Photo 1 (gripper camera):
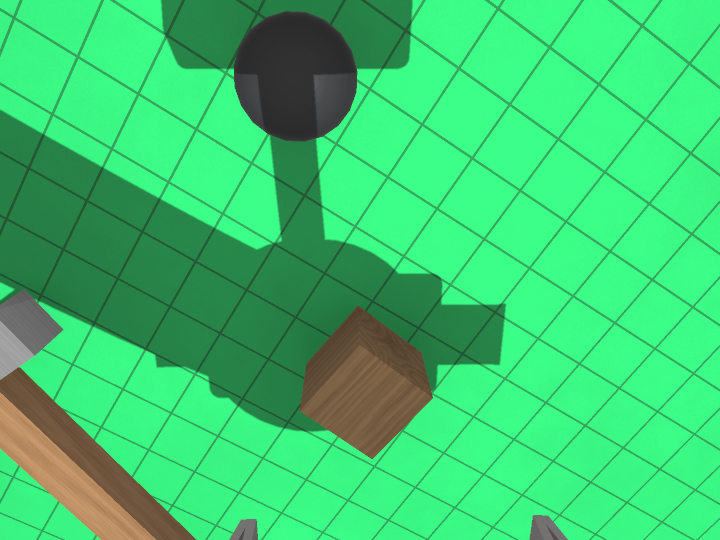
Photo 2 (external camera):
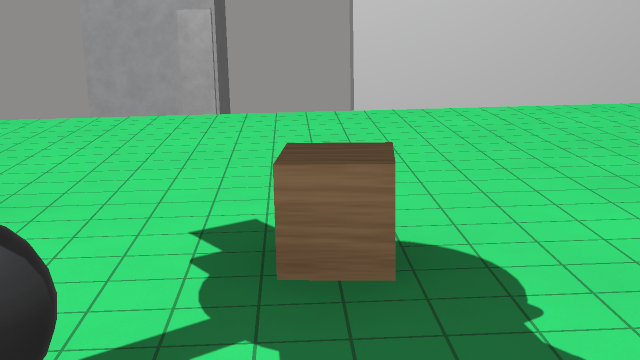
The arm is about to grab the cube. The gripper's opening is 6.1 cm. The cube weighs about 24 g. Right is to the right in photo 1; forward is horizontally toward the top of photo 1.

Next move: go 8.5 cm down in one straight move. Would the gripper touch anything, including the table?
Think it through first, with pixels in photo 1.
Path of the gripper's tip: [394, 532] to [376, 350]
Height above the table: 10.8 cm to 2.3 cm
Nothing is in the way.
Answer: No.
